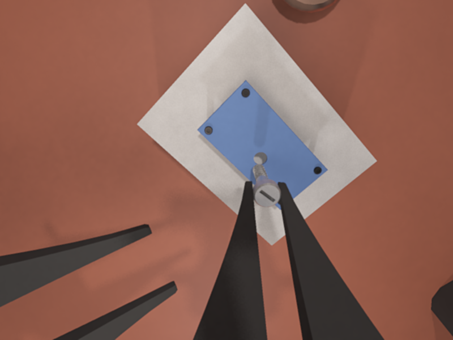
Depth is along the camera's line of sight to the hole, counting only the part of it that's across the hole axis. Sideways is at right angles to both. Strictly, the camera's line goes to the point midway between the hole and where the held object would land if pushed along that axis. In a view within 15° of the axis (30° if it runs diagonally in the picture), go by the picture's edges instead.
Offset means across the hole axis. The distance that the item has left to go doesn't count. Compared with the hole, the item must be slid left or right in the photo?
Right
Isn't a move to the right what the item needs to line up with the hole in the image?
Yes
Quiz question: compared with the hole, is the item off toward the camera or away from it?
Away from it
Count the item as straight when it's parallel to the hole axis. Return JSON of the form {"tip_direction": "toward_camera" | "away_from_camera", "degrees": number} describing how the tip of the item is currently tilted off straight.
{"tip_direction": "toward_camera", "degrees": 5}
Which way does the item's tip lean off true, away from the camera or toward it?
Toward
